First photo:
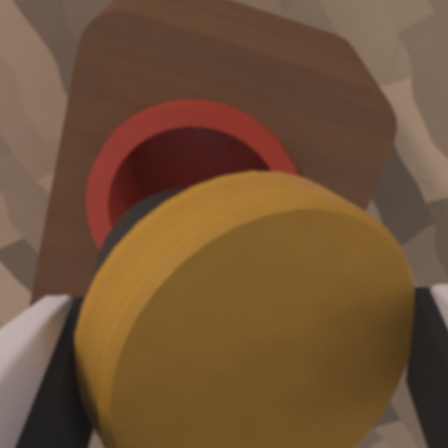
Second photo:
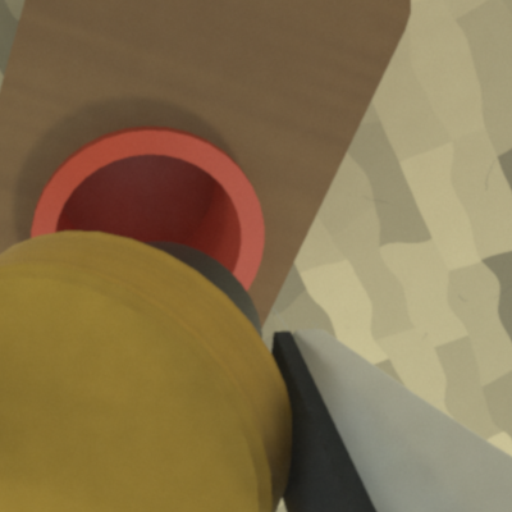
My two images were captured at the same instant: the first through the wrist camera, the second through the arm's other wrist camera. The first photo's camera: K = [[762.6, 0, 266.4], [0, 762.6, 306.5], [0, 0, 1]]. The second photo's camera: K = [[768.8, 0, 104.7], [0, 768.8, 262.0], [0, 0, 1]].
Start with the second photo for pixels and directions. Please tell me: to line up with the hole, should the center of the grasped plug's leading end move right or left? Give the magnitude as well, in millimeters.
left, 1.0 mm

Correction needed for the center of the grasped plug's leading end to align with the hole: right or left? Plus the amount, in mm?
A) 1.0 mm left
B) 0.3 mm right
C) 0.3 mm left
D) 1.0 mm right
A

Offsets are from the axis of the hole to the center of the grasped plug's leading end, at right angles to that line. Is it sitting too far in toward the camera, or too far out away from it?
Too far out away from it

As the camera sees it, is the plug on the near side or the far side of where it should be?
the far side

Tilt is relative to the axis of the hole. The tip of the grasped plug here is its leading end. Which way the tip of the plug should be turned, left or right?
It should be turned to the left.

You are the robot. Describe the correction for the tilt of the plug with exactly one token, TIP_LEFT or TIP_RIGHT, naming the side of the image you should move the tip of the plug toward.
TIP_LEFT

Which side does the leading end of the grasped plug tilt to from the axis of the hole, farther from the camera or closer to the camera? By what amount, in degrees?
farther, 6°

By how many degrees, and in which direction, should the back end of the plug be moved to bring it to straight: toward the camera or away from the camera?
6°, away from the camera

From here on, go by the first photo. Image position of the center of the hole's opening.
(195,212)

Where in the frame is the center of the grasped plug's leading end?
(177,269)

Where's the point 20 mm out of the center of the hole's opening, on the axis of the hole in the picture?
(188,261)

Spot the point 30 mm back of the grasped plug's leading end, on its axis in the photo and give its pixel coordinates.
(276,371)

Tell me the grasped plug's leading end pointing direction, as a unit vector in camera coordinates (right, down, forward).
[-0.48, -0.43, 0.76]

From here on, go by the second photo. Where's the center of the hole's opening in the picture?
(147,244)

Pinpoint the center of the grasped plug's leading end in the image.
(170,328)

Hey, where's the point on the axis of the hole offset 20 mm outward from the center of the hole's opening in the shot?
(158,301)

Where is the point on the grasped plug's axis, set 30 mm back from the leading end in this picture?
(66,457)

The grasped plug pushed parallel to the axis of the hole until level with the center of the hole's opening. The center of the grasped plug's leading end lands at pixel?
(155,251)

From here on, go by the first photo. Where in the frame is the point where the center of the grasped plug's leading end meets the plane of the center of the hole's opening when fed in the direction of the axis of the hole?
(187,205)

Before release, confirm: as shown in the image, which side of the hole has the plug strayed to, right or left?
Left

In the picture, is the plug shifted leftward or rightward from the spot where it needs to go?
It's shifted leftward.

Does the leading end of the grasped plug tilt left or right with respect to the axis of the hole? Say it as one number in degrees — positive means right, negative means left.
-26
